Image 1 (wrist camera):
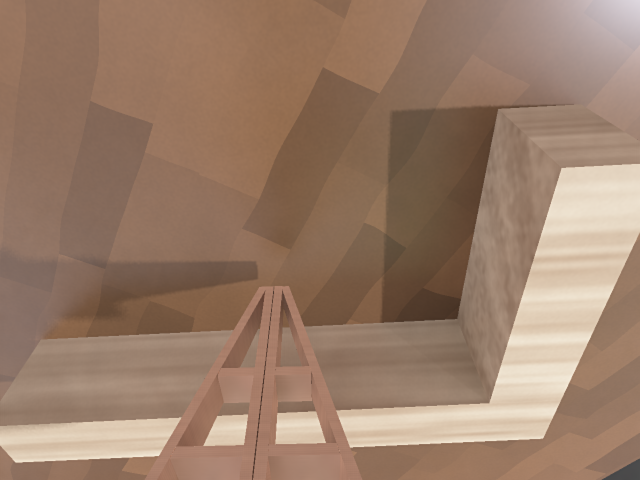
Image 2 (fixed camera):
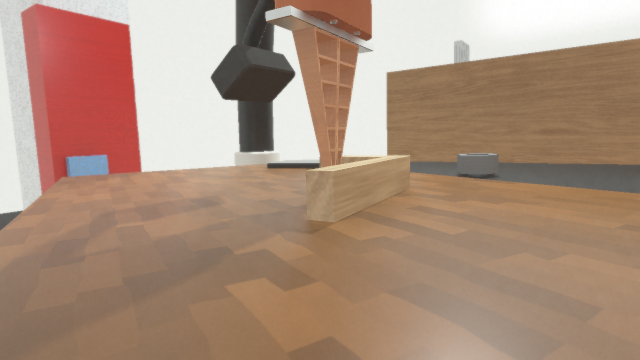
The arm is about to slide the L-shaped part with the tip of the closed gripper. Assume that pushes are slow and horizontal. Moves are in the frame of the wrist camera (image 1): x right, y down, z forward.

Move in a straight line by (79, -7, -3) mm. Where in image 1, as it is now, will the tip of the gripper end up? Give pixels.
(612, 267)

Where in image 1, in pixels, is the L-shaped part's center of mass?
(343, 354)

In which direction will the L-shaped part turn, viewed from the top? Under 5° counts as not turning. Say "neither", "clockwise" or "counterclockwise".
clockwise

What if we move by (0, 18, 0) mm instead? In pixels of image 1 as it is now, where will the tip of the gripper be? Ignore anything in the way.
(275, 370)

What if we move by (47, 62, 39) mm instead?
(428, 467)

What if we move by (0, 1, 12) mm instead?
(279, 295)

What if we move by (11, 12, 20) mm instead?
(319, 329)

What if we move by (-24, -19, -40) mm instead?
(85, 203)

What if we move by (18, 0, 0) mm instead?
(348, 295)
